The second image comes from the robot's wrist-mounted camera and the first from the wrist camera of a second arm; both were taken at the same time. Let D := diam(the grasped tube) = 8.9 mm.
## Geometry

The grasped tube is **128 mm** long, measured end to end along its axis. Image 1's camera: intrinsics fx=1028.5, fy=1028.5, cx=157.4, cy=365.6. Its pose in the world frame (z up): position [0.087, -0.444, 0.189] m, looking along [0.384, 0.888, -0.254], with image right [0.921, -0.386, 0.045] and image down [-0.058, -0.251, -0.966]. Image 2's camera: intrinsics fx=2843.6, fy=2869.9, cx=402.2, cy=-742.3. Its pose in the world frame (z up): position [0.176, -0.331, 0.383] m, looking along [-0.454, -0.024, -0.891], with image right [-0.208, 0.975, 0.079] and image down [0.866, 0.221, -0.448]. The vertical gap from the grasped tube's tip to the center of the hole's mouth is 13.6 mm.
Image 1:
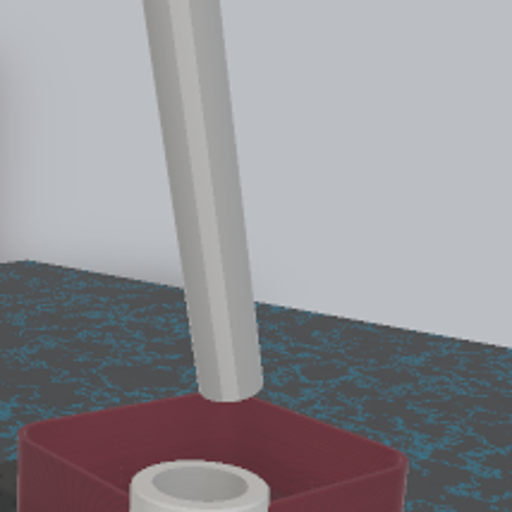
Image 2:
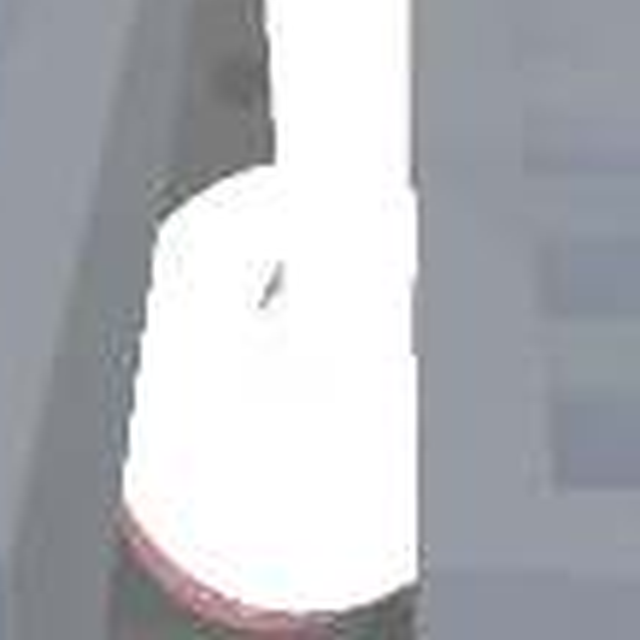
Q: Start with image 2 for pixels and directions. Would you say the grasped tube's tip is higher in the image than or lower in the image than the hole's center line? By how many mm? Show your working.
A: Tip at [349, 357], hole at [339, 317]
Gap along the axis ≈ 13.6 mm
Pushed straight in, it lands at [338, 375]
Its miss has a component of 57.9 px toward the bottom of the picture
Scale that way ≈ 13.18 px/mm
Offset = 57.9 / 13.18 = 4.4 mm
Final answer: lower, 4.4 mm
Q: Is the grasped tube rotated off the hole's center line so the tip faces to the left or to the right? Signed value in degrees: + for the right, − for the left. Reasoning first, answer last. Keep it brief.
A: Tip at [349, 357]
50 mm back along its center line: [338, 38]
If it were straight, that would be at [400, 269]
The difference has a component of 60.8 px to the left
At about 15.95 px/mm, that's 60.8 / 15.95 = 3.8 mm
Its upper end leans asin(3.8 / 50) = 4° that way, so its tip points to the right
Final answer: 4
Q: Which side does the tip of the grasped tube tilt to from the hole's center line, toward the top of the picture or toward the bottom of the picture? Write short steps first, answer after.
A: Tip at [349, 357]
50 mm back along its center line: [338, 38]
If it were straight, that would be at [400, 269]
The difference has a component of 235.9 px toward the top of the picture
At about 16.67 px/mm, that's 235.9 / 16.67 = 14.2 mm
Its upper end leans asin(14.2 / 50) = 16° that way, so its tip points toward the bottom of the picture
Final answer: down
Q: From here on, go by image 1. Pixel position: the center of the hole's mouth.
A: [200, 483]
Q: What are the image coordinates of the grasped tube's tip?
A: [231, 385]
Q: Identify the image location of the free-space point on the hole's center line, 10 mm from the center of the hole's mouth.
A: [204, 415]
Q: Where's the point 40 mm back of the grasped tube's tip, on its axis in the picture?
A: [193, 98]
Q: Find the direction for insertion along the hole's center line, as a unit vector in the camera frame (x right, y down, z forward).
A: [-0.05, 0.97, 0.25]
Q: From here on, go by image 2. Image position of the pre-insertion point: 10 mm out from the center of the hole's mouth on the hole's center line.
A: [347, 302]
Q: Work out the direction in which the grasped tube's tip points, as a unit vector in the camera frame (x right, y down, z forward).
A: [0.00, 0.68, 0.73]
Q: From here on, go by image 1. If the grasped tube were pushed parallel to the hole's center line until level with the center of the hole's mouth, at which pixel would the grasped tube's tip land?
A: [225, 478]
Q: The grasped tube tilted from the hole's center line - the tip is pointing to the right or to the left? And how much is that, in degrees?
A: right, 10°
